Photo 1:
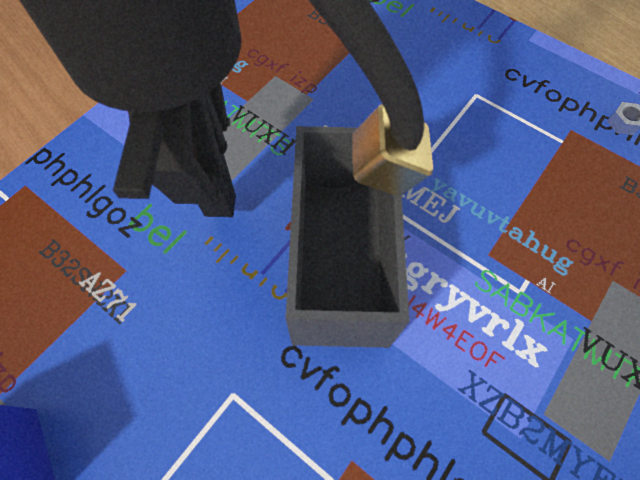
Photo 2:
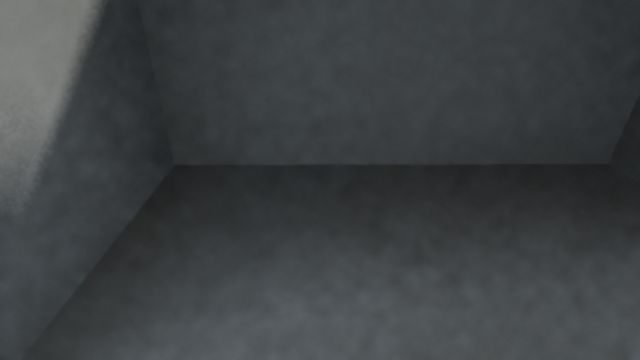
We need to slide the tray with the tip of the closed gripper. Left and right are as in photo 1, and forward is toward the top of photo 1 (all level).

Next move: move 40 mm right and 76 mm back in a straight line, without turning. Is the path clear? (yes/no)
no
